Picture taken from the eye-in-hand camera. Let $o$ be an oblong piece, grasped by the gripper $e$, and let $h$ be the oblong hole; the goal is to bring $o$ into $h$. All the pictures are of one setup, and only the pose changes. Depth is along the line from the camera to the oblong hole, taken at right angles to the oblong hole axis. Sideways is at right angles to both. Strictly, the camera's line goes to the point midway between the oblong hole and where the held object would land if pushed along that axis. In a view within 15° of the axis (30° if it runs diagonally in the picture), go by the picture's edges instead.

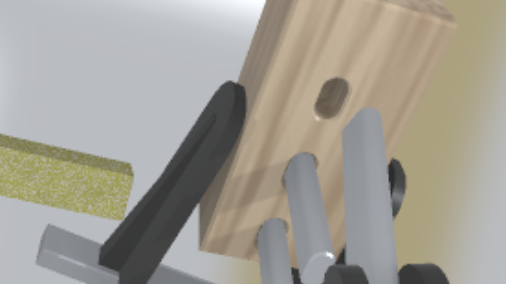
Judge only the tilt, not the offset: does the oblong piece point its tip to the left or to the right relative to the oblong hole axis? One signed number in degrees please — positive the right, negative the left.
8.0

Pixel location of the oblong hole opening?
x=331, y=100

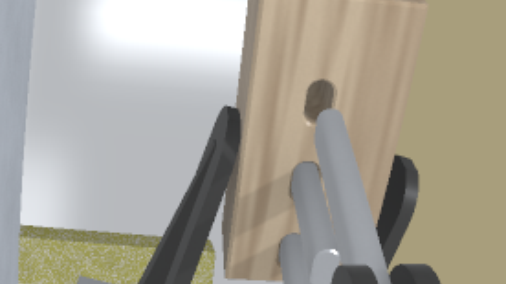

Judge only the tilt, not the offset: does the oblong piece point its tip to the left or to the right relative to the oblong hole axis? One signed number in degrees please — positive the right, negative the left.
2.0

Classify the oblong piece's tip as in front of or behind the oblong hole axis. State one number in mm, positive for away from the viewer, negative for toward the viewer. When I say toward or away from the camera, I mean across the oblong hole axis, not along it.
-0.1

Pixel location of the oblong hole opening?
x=319, y=103

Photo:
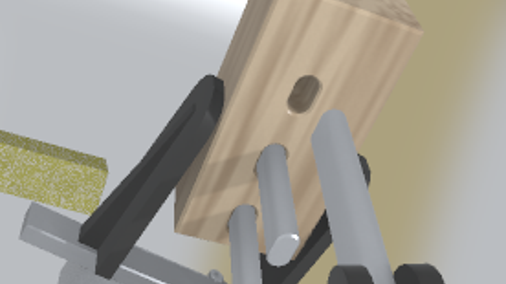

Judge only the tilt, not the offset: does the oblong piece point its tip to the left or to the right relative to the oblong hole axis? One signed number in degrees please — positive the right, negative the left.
0.0

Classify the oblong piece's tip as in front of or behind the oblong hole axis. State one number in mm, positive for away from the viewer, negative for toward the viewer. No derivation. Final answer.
-5.3

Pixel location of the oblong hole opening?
x=303, y=96

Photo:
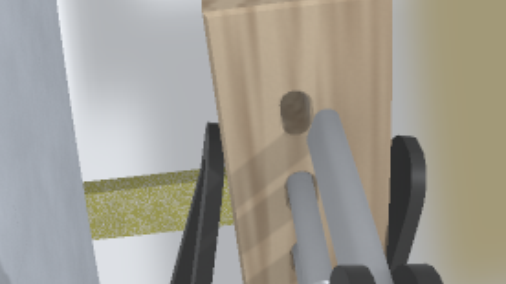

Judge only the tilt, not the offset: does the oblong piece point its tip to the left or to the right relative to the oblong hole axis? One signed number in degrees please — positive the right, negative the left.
-0.7

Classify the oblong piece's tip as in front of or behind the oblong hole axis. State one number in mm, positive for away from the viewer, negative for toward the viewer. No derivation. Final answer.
3.5

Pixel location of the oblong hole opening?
x=295, y=115
